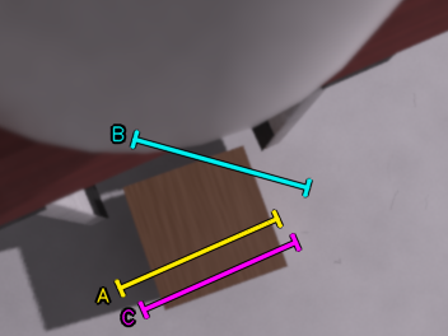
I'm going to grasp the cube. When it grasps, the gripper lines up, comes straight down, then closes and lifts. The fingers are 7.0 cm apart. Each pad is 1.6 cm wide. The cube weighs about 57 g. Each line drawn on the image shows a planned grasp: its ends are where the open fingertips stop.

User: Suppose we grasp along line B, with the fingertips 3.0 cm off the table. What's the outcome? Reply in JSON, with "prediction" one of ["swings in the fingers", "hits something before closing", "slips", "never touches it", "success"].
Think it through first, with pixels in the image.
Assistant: Open fingertips: (134, 139) and (307, 187)
Way in: clear.
The fingers overlap it by 1.6 cm from their tips.
They meet a corner or a slope.
That's too steep for friction to hold.
Answer: {"prediction": "slips"}
